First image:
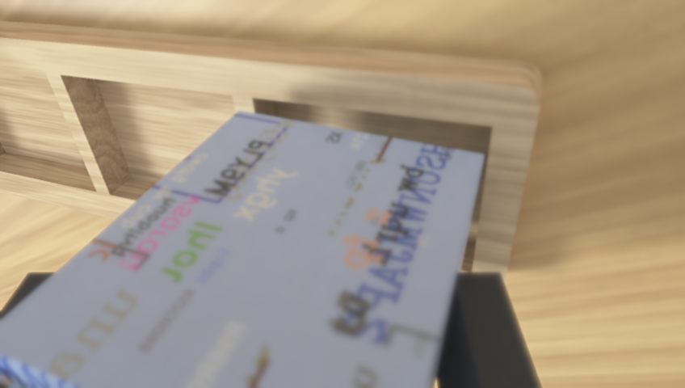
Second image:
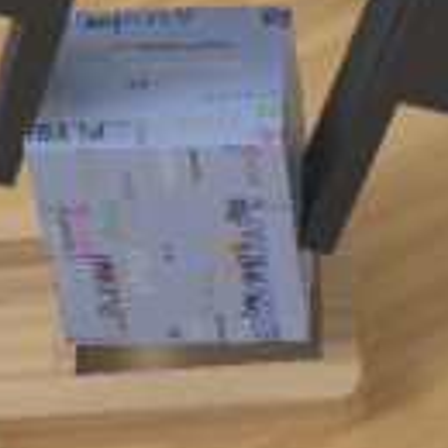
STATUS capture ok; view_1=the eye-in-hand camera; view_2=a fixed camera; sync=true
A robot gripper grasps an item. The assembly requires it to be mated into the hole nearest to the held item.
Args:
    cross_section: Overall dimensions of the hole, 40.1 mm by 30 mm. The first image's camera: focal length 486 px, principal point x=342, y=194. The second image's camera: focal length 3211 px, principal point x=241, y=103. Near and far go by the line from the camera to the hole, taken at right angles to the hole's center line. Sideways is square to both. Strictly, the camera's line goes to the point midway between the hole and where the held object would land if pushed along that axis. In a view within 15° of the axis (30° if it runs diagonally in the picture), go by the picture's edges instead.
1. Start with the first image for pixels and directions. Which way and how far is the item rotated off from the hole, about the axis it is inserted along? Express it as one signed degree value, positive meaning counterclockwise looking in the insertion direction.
-3.2°

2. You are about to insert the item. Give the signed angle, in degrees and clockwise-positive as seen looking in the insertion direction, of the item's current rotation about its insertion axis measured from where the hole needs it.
+3.2°
